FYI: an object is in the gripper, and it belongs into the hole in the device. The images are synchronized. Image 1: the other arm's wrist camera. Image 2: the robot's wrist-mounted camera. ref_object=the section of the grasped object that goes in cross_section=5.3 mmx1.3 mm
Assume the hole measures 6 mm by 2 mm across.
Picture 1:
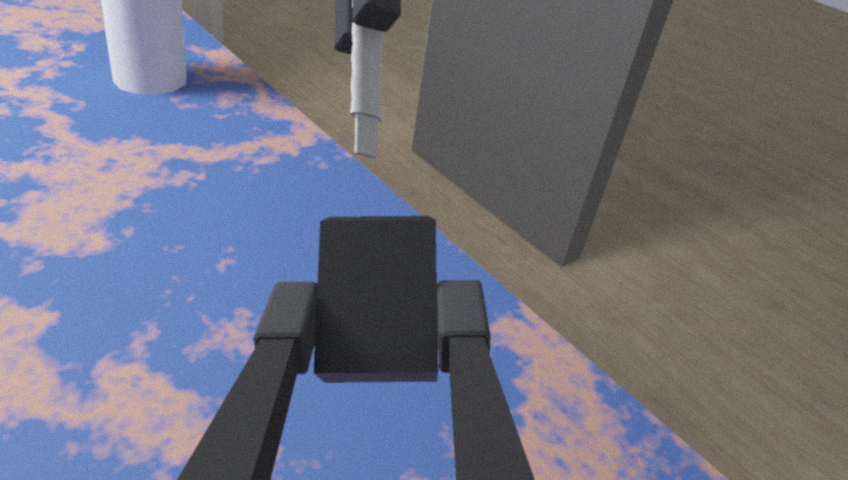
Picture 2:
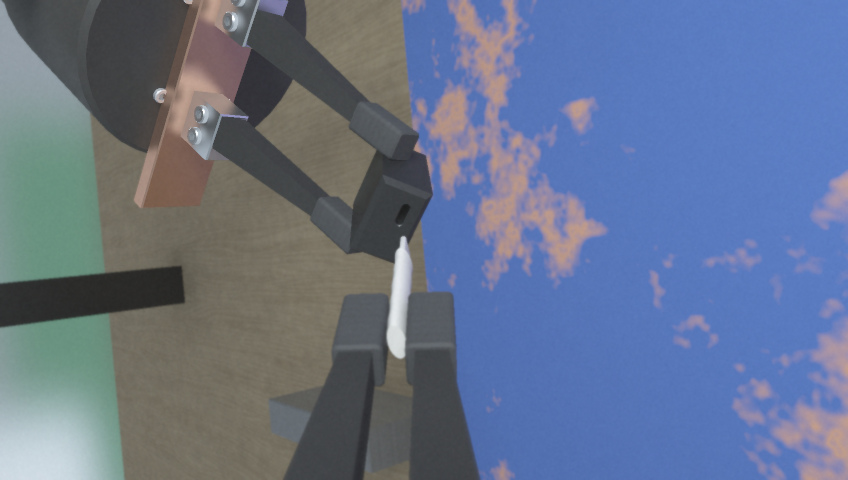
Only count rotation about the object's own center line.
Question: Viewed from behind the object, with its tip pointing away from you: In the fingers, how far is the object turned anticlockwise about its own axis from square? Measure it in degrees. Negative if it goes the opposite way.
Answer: +9

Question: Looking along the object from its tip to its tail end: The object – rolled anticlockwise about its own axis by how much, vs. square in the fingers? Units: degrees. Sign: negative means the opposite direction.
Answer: -9
